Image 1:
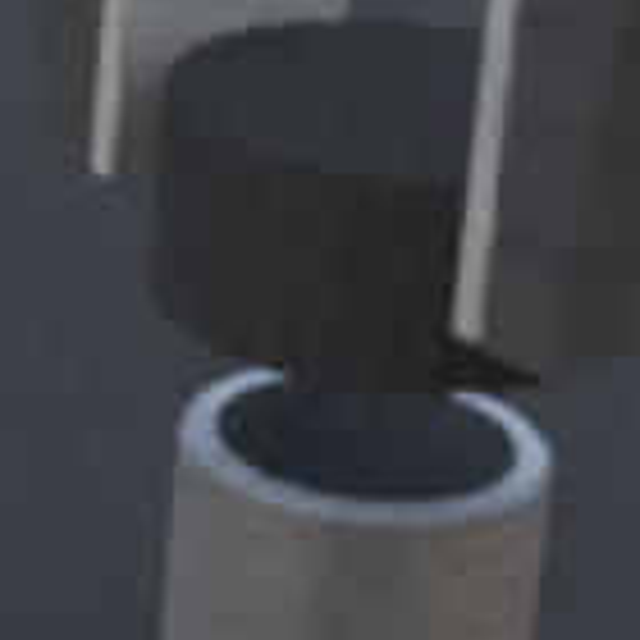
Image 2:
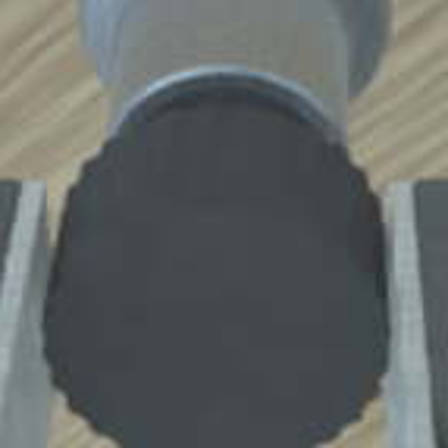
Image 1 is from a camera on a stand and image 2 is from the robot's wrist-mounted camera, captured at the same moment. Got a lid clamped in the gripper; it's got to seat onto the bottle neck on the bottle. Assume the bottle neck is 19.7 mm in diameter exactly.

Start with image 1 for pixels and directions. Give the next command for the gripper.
It's lined up and straight, so push it straight on.
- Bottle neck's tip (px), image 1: [365, 436]
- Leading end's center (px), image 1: [379, 299]
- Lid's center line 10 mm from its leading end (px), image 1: [397, 125]
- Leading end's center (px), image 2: [223, 237]
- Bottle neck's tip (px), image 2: [226, 171]
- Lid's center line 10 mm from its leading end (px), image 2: [217, 329]
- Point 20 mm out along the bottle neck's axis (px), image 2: [216, 348]
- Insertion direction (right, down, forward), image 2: [0.00, -0.48, 0.87]
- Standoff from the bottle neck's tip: 8.1 mm
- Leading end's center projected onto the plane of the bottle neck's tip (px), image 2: [226, 170]
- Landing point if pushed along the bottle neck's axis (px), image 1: [365, 436]
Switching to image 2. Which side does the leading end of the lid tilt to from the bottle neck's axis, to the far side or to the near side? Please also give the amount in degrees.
0°
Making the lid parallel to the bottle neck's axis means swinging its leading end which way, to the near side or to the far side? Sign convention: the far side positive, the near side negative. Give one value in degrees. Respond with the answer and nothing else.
0
